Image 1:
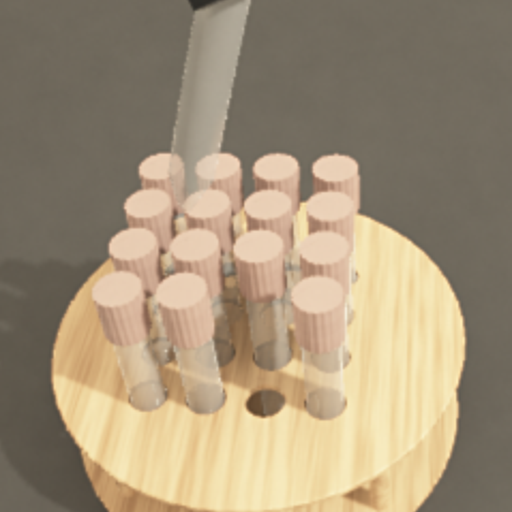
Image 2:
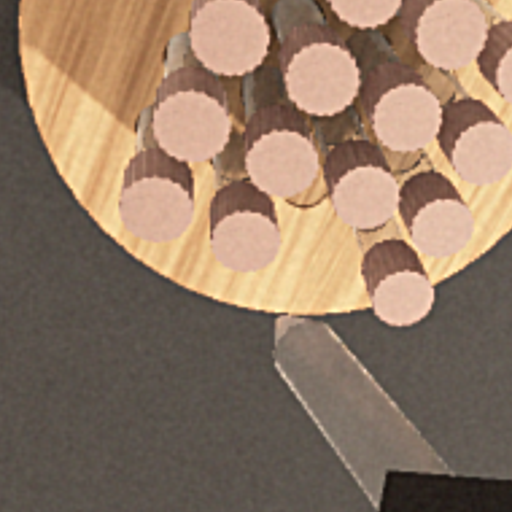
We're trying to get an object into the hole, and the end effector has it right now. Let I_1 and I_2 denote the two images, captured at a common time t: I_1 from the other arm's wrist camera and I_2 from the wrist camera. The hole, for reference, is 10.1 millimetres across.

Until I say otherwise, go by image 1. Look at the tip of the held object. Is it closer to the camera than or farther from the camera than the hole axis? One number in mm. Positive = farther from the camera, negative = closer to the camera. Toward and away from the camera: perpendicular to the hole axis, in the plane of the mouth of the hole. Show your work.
Image 1: tip at (185, 208), hole at (265, 401)
Image 2: tip at (283, 321), hole at (304, 185)
Let g be the gap along the axis, d the offset away from image 1's camera, and s the offset to the right in image 1
s ≈ -9.7 mm
In image 1 it looks 39.1 mm out along the axis: 0.63 g + 0.78 d + 0.03 s = 39.1
In image 2 it looks 17.6 mm out along the axis: 0.4 g - 0.85 d + 0.34 s = 17.6
Solving: g = 58.7 mm, d = 3.1 mm
=> 3.1

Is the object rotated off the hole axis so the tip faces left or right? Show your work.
Tip at (185, 208)
30 mm back along its center line: (209, 70)
If it were straight, that would be at (162, 76)
The difference has a component of 47.5 px right
At about 5.72 px/mm, that's 47.5 / 5.72 = 8.3 mm
Its back end leans asin(8.3 / 30) = 16° that way, so its tip points left
=> Left

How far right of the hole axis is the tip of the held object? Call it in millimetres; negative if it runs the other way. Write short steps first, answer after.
Tip at (185, 208), hole at (265, 401)
Gap along the axis ≈ 58.7 mm
Pushed straight in, it lands at (223, 398)
Its miss has a component of 40.6 px left
Scale that way ≈ 4.17 px/mm
Offset = 40.6 / 4.17 = 9.7 mm
=> -9.7

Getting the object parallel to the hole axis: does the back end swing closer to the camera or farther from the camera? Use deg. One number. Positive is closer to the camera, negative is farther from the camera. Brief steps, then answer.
If it were straight, the object would be seen about 52° from end-on
It's seen about 56° from end-on
Its back end leans 56 - 52 = 4° farther from the camera, so its tip points closer to the camera
=> 4
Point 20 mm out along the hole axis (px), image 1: (256, 345)
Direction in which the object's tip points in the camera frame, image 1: [-0.27, 0.73, 0.63]
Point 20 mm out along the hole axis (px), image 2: (316, 228)
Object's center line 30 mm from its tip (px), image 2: (378, 444)
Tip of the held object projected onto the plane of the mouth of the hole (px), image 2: (257, 165)

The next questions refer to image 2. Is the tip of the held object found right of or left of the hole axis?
Left
